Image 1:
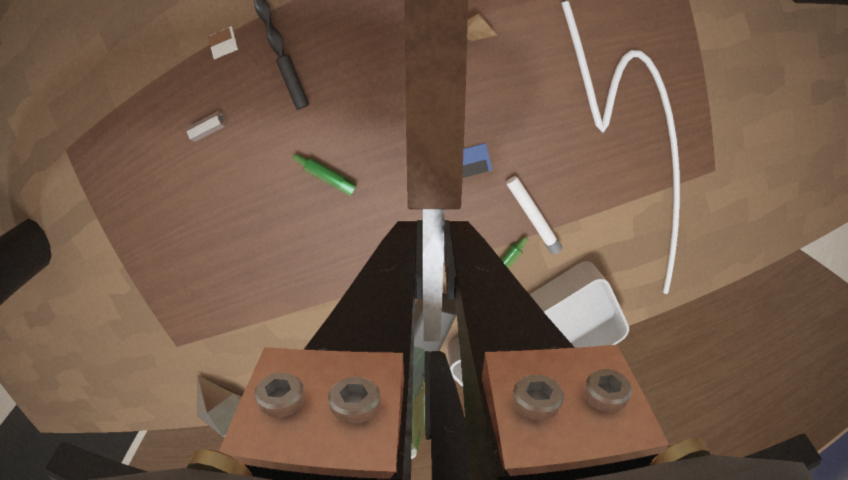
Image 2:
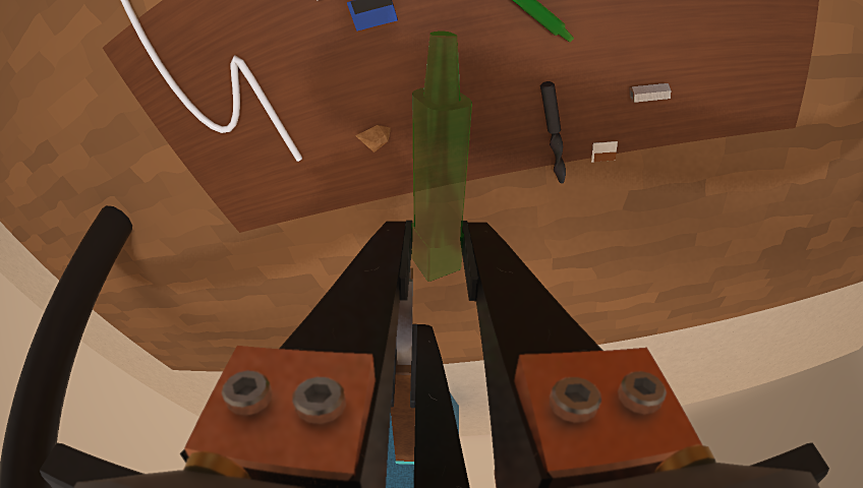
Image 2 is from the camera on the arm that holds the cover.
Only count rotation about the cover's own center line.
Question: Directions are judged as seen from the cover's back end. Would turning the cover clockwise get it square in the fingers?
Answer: Yes

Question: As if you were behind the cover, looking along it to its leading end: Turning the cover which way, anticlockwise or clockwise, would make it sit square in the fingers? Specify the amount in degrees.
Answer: Clockwise, 28 deg

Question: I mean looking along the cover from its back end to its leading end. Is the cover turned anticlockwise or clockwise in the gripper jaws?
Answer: Anticlockwise
